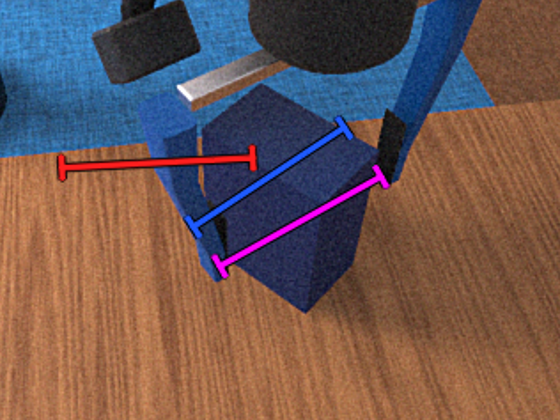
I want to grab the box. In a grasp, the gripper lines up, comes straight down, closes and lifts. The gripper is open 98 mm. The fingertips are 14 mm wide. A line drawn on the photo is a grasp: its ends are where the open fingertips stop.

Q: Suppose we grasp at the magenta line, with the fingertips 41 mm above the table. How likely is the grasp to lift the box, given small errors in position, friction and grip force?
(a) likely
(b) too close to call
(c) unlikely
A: a
